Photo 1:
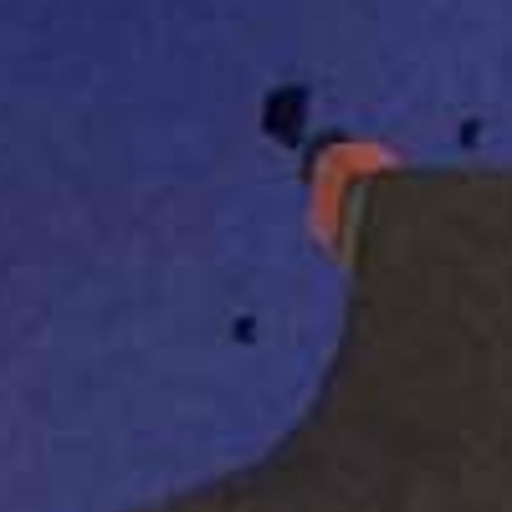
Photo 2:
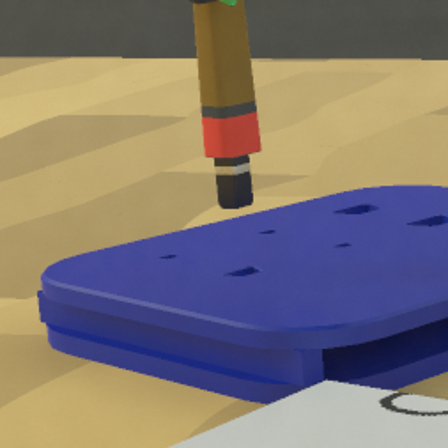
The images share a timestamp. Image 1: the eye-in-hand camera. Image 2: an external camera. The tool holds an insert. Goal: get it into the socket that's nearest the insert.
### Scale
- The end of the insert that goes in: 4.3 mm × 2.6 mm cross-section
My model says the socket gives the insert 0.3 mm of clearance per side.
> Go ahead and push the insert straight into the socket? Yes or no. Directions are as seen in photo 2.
No. Turn the insert 4° clockwise, as seen from its back end. Then slide it straight in.
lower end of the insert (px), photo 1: (318, 156)
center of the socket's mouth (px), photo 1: (284, 116)
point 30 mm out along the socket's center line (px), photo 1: (435, 300)
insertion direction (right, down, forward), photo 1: [-0.37, -0.26, 0.89]
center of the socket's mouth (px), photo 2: (244, 271)
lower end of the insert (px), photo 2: (238, 205)
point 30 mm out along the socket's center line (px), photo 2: (223, 17)
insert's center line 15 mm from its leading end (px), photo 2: (226, 79)
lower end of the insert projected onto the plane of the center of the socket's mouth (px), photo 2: (243, 271)
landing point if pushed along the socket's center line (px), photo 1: (285, 115)

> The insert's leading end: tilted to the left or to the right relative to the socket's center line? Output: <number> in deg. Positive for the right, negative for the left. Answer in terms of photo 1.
-1

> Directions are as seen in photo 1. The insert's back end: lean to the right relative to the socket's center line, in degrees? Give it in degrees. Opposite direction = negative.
1
